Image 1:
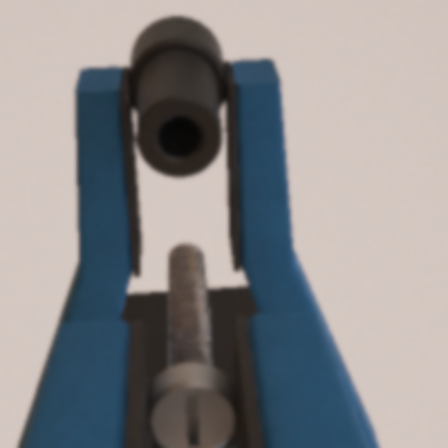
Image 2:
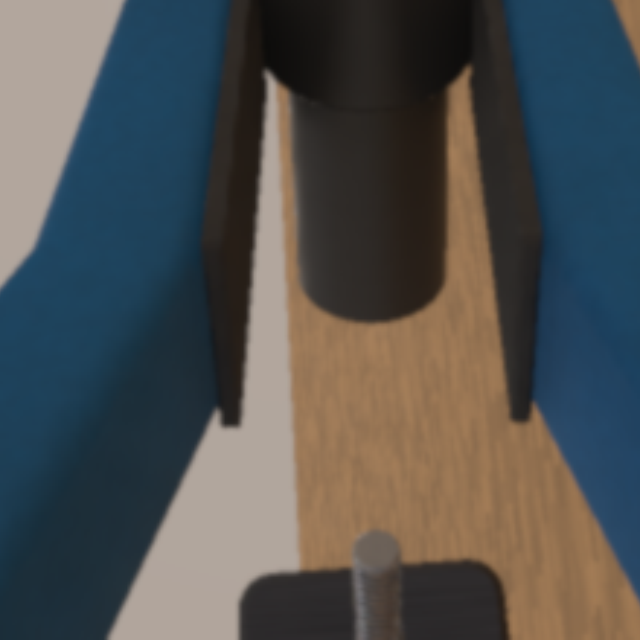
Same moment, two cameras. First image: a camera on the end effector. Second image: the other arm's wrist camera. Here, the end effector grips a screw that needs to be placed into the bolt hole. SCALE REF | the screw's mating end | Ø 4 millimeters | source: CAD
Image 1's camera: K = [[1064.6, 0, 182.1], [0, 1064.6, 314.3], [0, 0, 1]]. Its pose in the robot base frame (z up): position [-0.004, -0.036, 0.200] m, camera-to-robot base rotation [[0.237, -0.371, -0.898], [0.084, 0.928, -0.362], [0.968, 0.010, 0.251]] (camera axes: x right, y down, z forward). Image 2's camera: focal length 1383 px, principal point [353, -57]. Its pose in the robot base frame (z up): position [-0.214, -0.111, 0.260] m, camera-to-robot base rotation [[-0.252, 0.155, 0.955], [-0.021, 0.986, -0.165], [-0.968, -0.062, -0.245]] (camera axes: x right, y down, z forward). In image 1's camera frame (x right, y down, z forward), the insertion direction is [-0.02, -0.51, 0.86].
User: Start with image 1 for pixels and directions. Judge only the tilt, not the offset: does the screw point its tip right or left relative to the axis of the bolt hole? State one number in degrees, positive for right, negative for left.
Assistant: 0

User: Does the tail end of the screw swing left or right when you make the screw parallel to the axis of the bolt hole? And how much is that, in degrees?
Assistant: 0°

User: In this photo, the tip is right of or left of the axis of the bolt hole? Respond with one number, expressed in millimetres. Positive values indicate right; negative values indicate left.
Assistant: 0.2

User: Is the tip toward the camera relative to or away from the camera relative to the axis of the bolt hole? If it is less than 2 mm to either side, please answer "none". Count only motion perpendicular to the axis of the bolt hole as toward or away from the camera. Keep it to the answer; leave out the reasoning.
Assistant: away
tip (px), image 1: [186, 258]
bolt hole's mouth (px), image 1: [179, 138]
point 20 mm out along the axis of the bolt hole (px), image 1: [182, 207]
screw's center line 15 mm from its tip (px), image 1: [189, 333]
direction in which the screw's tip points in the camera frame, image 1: [-0.02, -0.51, 0.86]
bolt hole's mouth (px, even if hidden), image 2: [372, 274]
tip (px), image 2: [376, 548]
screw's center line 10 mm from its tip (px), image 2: [378, 629]
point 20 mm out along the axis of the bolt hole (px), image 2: [376, 465]
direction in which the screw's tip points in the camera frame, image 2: [-0.02, -0.88, -0.48]
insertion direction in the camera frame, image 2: [-0.02, -0.88, -0.48]
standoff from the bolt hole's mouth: 25.9 mm
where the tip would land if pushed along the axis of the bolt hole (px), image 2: [370, 304]
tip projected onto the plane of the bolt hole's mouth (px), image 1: [182, 162]
